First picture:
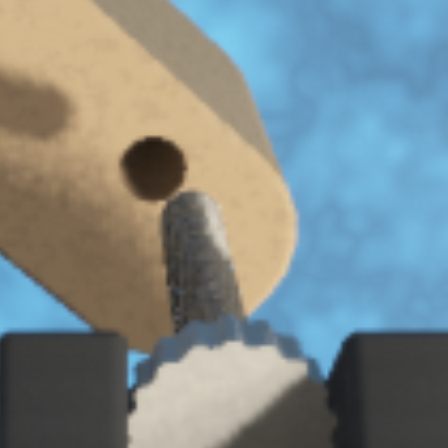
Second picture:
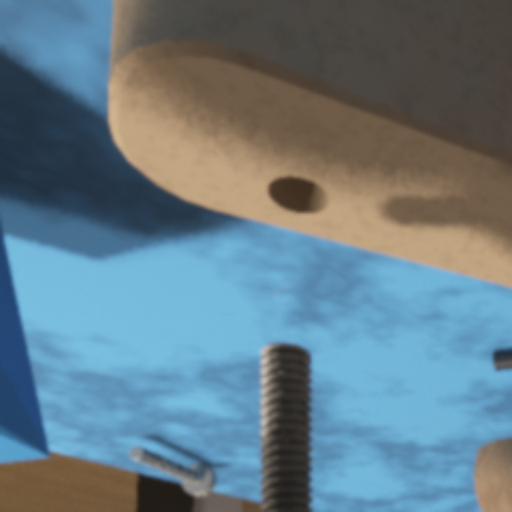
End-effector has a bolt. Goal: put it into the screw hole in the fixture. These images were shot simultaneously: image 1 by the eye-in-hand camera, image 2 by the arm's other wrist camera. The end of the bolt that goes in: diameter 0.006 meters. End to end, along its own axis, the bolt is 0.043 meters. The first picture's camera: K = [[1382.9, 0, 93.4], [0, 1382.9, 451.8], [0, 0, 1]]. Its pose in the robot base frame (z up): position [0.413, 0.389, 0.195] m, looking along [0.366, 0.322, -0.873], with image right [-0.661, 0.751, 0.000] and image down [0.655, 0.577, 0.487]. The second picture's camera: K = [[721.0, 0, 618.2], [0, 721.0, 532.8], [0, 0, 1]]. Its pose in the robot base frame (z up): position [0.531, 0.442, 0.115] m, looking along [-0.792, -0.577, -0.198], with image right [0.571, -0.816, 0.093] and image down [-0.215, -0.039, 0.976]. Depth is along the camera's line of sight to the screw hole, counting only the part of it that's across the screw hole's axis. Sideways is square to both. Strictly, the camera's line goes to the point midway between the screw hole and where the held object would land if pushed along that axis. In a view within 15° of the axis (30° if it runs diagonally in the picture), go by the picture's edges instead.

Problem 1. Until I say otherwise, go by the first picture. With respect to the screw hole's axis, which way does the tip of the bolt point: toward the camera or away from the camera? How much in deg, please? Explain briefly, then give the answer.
If it were straight, the bolt would be seen about 20° from end-on
It's seen about 20° from end-on
Its tail end leans 20 - 20 = 0°
=> 0°
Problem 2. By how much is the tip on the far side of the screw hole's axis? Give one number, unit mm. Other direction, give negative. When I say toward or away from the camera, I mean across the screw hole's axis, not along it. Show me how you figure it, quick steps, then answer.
The first picture: tip at (190, 218), screw hole at (153, 169)
The second picture: tip at (286, 352), screw hole at (298, 195)
Let g be the gap along the axis, d the offset away from the first picture's camera, and s the offset to the right in the first picture
s ≈ 3.0 mm
In the first picture it looks 5.0 mm out along the axis: 0.31 g + 0.95 d - 0.03 s = 5.0
In the second picture it looks 18.4 mm out along the axis: 0.81 g - 0.45 d + 0.37 s = 18.4
Solving: g = 20.6 mm, d = -1.4 mm
=> -1.4
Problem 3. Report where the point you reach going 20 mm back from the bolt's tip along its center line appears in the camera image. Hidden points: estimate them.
(205, 302)
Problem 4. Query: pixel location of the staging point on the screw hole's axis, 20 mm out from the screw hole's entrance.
(160, 234)
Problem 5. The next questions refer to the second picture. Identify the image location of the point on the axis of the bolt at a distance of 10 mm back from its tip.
(286, 426)
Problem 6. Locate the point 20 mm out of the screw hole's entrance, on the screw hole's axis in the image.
(299, 338)
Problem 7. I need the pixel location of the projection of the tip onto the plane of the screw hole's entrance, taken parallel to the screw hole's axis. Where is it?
(286, 207)
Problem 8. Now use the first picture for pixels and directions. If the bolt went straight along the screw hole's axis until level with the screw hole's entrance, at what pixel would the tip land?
(178, 153)
